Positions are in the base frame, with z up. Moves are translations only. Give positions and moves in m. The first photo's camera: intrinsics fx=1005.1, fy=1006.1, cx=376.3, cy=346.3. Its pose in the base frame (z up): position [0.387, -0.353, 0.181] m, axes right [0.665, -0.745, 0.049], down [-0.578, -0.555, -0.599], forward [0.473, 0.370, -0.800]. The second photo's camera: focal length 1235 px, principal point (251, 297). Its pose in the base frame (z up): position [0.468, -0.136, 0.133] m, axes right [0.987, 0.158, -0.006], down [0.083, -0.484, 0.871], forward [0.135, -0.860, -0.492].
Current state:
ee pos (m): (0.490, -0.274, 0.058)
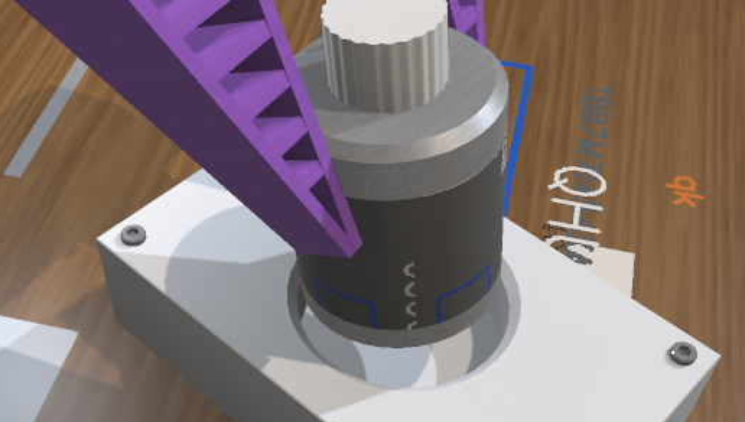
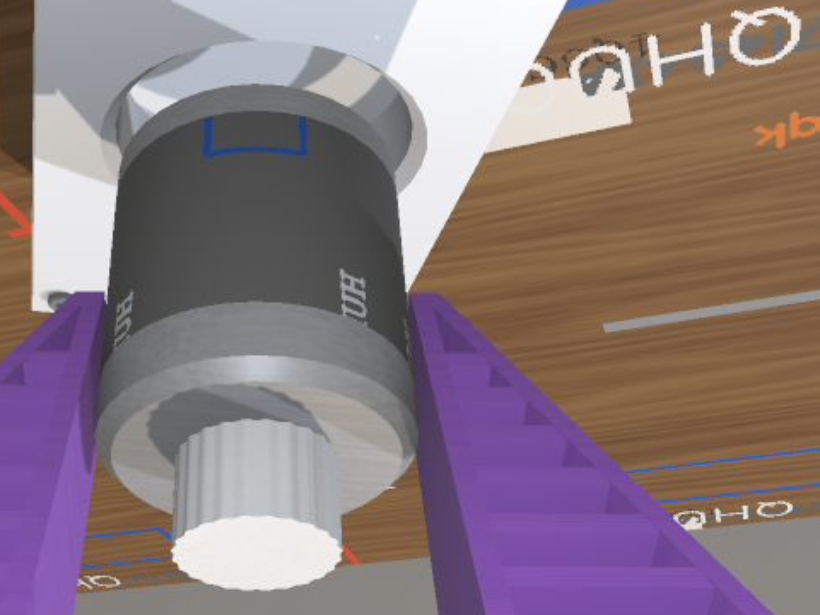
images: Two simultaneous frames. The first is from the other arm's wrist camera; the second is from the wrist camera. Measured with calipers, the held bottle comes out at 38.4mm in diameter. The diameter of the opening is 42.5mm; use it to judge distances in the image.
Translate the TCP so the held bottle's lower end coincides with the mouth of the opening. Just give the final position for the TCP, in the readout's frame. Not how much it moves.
(0.491, -0.274, 0.053)
